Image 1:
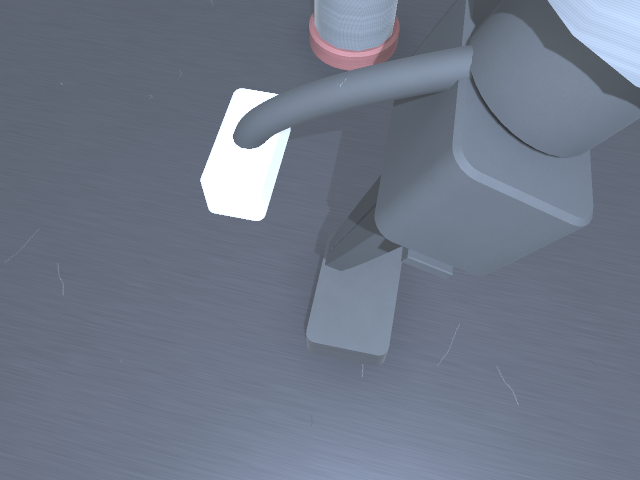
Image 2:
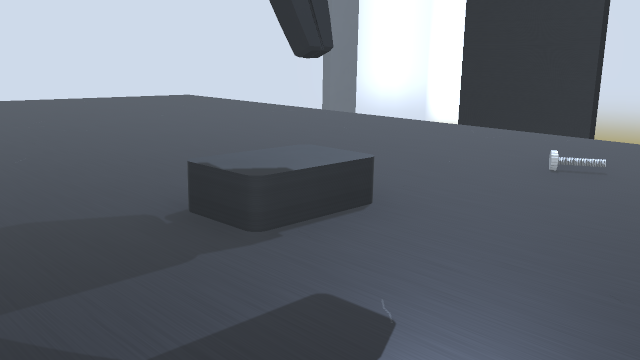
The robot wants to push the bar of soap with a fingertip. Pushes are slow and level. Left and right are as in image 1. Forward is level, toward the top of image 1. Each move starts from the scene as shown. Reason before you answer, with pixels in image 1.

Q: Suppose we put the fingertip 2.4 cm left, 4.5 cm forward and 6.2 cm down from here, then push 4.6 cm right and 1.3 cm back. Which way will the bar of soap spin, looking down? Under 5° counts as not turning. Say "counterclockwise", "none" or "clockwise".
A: Center of mass: [355, 297]
Path: [301, 241] to [361, 256]
Looking along the push, its line passes 3.1 cm left of the center of mass.
Pushing on the left turns it clockwise.
Answer: clockwise

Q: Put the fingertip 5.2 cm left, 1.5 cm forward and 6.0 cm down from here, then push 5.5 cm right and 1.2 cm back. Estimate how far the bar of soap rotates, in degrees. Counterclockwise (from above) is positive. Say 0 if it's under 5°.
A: Center of mass: [355, 297]
Path: [262, 276] to [337, 290]
Looking along the push, its line passes 0.1 cm right of the center of mass.
That leaves almost no lever to turn it.
Answer: 0

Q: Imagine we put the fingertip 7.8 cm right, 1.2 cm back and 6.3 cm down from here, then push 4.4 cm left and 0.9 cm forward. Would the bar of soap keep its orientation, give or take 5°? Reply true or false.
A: Center of mass: [355, 297]
Path: [440, 311] to [379, 299]
The line of the push goes through the center of mass.
That leaves almost no lever to turn it.
Answer: true

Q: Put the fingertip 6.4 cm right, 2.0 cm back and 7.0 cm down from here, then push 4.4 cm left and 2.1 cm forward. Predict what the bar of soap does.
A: Center of mass: [355, 297]
Path: [420, 325] to [358, 298]
Looking along the push, its line passes 0.1 cm right of the center of mass.
That leaves almost no lever to turn it.
Answer: It slides along with almost no turn.

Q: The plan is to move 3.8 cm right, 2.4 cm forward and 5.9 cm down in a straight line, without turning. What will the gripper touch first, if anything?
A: Path of the gripper's tip: [334, 257] to [383, 264]
Height above the table: 8.0 cm to 2.1 cm
After 6.5 cm, a finger hits the bar of soap at [384, 266].
Answer: The bar of soap
